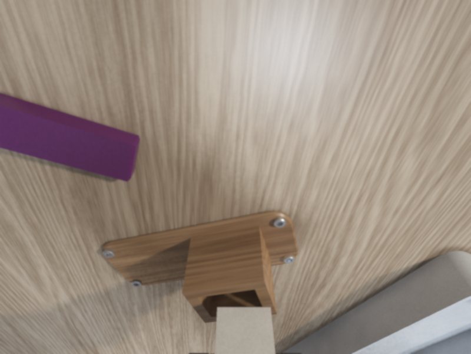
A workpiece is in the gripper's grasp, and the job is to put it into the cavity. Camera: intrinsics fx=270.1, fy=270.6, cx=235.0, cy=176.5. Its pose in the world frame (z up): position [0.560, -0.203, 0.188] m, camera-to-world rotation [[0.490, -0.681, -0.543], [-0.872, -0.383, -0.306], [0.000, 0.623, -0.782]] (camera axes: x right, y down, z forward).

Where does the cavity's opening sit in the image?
(231, 304)
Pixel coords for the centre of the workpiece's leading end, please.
(243, 315)
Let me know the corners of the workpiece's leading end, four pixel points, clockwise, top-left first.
(217, 306), (270, 306), (267, 323), (218, 323)
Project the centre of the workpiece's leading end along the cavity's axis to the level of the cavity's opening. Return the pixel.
(243, 307)
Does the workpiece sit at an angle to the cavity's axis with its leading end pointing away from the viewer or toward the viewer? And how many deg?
0°
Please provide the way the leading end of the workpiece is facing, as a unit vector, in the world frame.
[0.00, 0.00, -1.00]
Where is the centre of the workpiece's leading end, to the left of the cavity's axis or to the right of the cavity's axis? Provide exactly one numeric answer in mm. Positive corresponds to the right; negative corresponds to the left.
4.8
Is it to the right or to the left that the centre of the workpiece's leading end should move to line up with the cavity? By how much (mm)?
4.8 mm left
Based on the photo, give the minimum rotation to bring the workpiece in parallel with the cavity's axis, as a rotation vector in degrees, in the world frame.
[0, 0, 0]
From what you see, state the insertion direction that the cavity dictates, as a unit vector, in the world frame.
[0.00, 0.00, -1.00]
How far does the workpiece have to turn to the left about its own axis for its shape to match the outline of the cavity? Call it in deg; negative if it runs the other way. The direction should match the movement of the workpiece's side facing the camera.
15
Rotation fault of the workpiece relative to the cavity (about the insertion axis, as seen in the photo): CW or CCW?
CW
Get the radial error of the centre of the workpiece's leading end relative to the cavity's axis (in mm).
5.5
